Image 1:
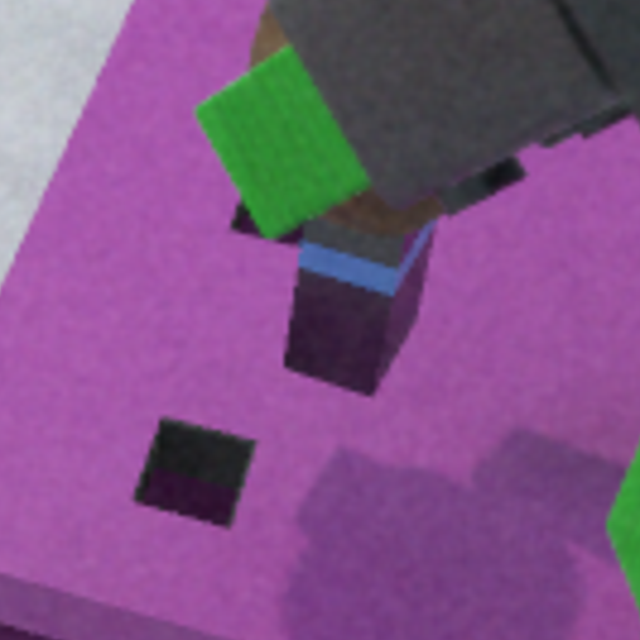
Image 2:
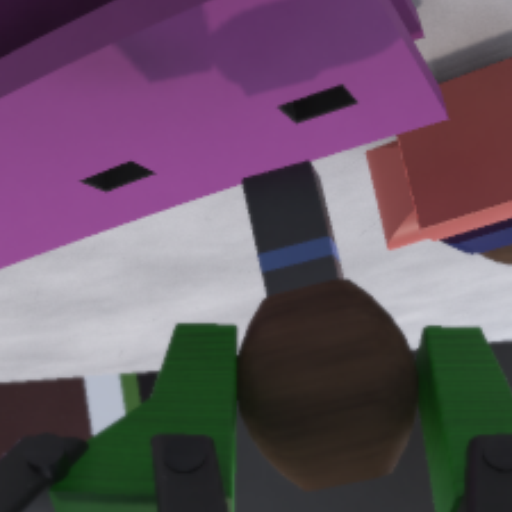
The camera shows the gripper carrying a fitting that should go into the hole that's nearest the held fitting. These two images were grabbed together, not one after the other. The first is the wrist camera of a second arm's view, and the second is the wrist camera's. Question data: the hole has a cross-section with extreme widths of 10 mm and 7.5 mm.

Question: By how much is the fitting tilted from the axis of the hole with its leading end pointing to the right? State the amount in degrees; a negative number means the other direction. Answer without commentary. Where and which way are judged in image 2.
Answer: -2
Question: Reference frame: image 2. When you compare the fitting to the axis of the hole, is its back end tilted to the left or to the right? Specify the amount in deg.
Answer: Right, 2 degrees
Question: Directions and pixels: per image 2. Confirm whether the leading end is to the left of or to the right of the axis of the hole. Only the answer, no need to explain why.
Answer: Left
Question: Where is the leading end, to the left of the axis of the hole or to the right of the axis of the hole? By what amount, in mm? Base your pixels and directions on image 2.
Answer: Left, 7 mm
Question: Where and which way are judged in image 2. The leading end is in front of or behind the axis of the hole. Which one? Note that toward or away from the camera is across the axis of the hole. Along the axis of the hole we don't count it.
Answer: In front
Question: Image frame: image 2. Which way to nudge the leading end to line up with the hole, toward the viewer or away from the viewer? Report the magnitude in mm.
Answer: Away, 7 mm
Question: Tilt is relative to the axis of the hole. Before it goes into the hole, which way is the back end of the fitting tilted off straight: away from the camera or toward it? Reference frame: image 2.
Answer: The back end is tilted 3° away from the camera.
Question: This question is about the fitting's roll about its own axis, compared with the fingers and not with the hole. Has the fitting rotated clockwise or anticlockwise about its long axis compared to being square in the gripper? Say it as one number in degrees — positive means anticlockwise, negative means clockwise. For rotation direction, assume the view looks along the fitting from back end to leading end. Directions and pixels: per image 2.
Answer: 14
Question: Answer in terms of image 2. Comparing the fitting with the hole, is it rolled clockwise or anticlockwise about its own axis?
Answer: Clockwise
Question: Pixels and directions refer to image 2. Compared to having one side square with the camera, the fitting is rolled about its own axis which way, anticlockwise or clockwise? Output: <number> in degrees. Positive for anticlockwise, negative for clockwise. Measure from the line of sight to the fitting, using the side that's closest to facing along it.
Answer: 8
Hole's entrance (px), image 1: x=195, y=470
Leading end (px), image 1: x=349, y=347
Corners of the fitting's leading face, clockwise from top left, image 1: x=328, y=299, x=412, y=326, x=371, y=397, x=285, y=369
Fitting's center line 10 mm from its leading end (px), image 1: x=366, y=250
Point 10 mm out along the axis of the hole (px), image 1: x=214, y=384
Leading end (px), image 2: x=280, y=175
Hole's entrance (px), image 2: x=318, y=104
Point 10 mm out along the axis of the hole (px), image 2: x=331, y=164
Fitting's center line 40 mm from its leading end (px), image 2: x=345, y=463
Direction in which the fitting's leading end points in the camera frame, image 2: [-0.21, -0.97, 0.13]
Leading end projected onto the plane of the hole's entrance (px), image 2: x=264, y=94
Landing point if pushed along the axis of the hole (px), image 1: x=318, y=459
